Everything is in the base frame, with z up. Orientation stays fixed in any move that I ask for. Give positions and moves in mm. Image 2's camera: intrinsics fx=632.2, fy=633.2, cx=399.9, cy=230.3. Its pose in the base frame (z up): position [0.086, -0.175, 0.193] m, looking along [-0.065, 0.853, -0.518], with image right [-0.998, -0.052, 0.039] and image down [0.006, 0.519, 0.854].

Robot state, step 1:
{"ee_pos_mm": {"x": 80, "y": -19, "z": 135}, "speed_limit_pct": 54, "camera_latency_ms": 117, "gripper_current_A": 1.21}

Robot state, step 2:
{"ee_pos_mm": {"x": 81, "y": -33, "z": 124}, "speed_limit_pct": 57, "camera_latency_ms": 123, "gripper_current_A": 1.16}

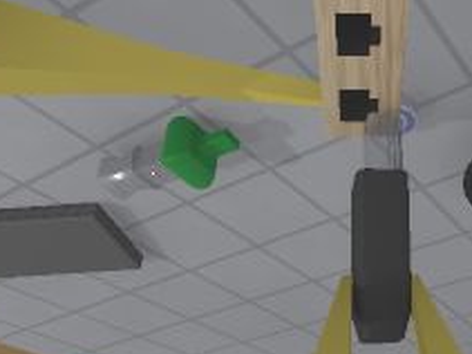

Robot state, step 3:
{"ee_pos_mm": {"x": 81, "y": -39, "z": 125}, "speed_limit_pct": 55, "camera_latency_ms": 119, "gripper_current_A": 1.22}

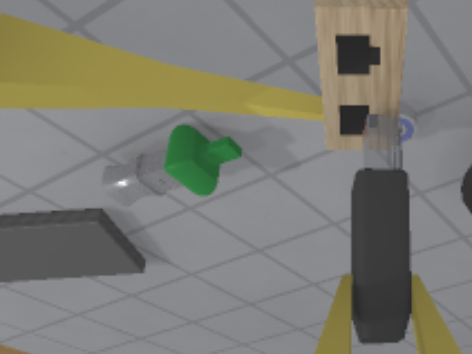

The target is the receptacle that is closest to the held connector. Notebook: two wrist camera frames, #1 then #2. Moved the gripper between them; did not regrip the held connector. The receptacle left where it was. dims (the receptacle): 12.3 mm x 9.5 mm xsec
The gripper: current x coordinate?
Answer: 81 mm

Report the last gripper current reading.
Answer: 1.22 A

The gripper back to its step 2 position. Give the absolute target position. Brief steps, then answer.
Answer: Now at {"x": 81, "y": -39, "z": 125}
Move by {"x": 0, "y": 6, "z": -1}
x: 81 + 0 = 81
y: -39 + 6 = -33
z: 125 - 1 = 124
Final answer: {"x": 81, "y": -33, "z": 124}
